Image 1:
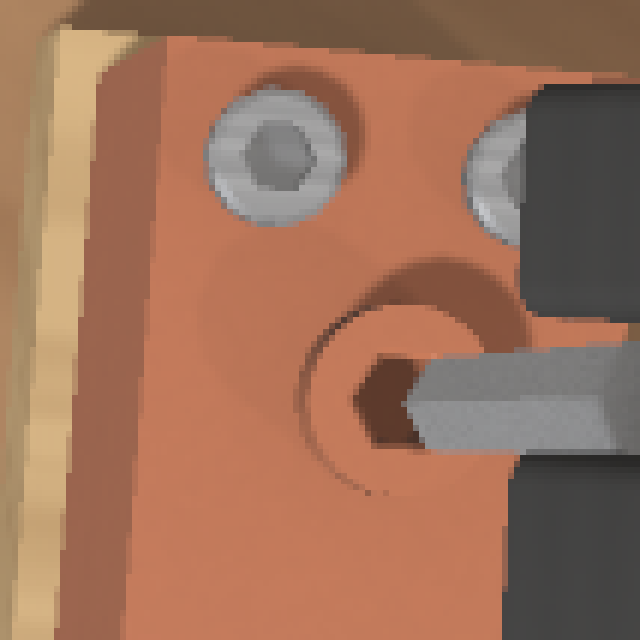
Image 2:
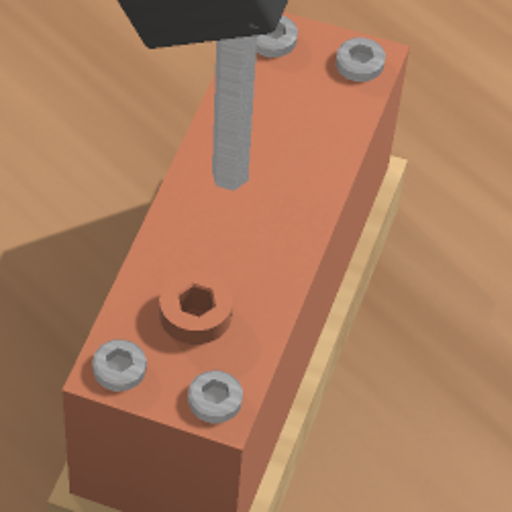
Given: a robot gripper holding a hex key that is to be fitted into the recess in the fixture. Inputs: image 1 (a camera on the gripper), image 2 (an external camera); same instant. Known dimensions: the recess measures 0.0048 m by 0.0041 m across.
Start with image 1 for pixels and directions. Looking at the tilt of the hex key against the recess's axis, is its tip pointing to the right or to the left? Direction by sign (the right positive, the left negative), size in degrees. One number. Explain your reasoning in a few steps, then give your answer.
Tip at (453, 405)
20 mm back along its center line: (576, 402)
If it were straight, that would be at (574, 414)
The difference has a component of 2.3 px to the right
At about 27.32 px/mm, that's 2.3 / 27.32 = 0.1 mm
Its tail end leans asin(0.1 / 20) = 0° that way
Answer: 0
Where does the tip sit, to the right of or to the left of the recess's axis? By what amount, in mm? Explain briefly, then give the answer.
Tip at (453, 405), recess at (404, 400)
Gap along the axis ≈ 26.4 mm
Pushed straight in, it lands at (333, 395)
Its miss has a component of 70.7 px to the left
Scale that way ≈ 20.65 px/mm
Offset = 70.7 / 20.65 = 3.4 mm
Answer: Left, 3.4 mm
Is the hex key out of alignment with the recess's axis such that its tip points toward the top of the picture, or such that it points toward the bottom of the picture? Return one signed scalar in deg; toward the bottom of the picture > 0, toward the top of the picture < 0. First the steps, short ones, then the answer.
Tip at (453, 405)
20 mm back along its center line: (576, 402)
If it were straight, that would be at (574, 414)
The difference has a component of 12.6 px toward the top of the picture
At about 28.1 px/mm, that's 12.6 / 28.1 = 0.4 mm
Its tail end leans asin(0.4 / 20) = 1° that way, so its tip points toward the bottom of the picture
Answer: 1
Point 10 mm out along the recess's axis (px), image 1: (449, 403)
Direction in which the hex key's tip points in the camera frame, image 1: [-0.17, 0.03, 0.98]
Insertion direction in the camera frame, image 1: [-0.17, 0.01, 0.99]
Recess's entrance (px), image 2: (196, 300)
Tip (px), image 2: (230, 177)
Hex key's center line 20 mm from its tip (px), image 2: (235, 60)
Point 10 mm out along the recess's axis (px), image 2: (197, 253)
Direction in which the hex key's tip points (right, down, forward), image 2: [0.06, 0.52, 0.85]
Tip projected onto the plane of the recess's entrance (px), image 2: (221, 307)
